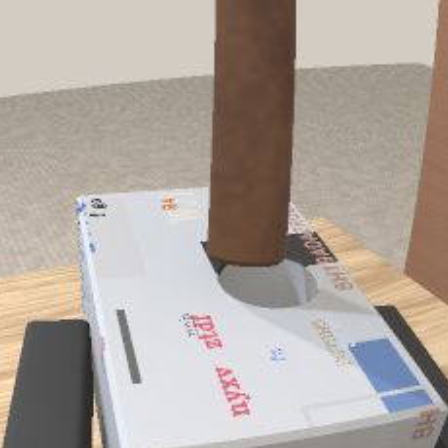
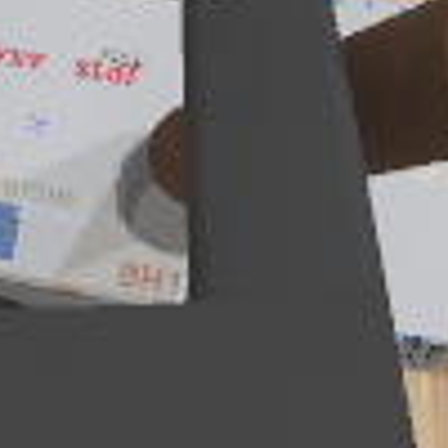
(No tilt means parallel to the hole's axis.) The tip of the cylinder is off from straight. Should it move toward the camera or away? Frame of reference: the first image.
away
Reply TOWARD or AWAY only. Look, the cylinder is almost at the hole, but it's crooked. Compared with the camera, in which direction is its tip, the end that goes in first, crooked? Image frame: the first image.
TOWARD
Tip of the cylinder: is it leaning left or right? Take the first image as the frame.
Right.
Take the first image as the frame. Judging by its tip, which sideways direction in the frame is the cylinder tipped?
Right
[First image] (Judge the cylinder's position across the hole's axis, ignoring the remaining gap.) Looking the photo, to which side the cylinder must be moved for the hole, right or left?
Right
